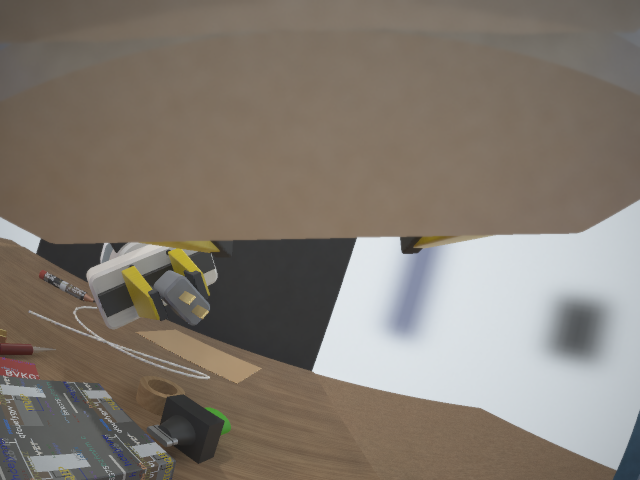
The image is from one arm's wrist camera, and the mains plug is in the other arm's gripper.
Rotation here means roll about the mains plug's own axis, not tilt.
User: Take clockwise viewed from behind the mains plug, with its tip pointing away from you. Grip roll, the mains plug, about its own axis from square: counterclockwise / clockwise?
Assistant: clockwise
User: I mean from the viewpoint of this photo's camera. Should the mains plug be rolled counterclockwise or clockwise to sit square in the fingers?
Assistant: clockwise
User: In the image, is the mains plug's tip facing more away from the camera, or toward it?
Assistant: toward
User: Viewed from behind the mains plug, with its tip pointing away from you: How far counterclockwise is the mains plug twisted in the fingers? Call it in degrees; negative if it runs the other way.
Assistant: -21
